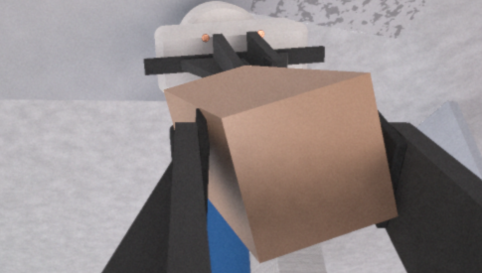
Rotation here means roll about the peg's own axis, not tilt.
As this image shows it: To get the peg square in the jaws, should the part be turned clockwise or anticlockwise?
clockwise
